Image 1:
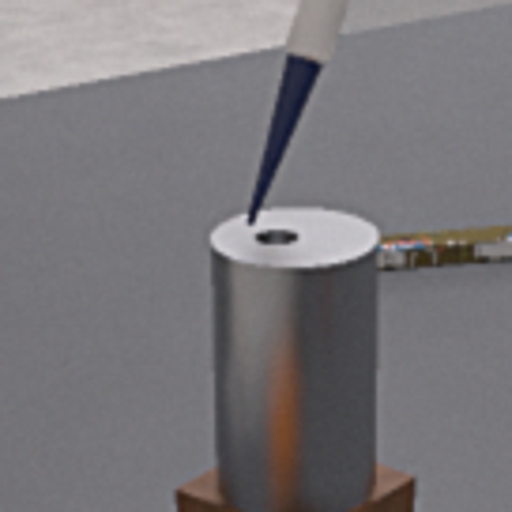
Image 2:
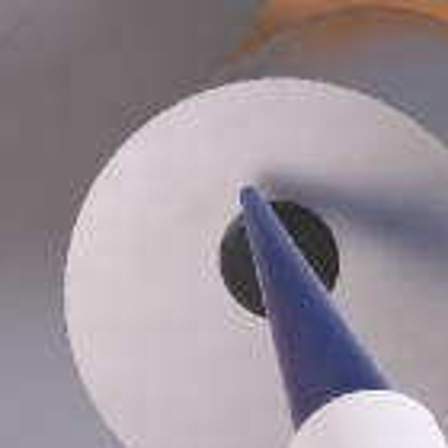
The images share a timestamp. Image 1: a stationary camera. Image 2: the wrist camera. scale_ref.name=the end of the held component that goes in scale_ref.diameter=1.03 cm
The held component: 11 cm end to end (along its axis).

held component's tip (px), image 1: [249, 225]
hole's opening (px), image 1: [277, 237]
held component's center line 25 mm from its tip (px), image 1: [278, 138]
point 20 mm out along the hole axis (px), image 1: [276, 168]
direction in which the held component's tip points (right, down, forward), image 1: [-0.31, 0.94, 0.13]
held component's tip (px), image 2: [249, 195]
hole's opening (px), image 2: [279, 260]
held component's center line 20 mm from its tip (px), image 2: [292, 292]
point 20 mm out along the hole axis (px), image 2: [245, 302]
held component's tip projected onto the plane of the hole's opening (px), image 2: [256, 188]
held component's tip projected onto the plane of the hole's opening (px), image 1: [249, 239]
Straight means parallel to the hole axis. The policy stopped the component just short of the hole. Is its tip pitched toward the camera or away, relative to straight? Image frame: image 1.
Its tip is pitched toward the camera.
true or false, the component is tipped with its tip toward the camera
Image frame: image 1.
true
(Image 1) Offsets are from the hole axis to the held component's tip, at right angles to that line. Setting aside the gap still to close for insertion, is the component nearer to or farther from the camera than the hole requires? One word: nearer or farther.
nearer
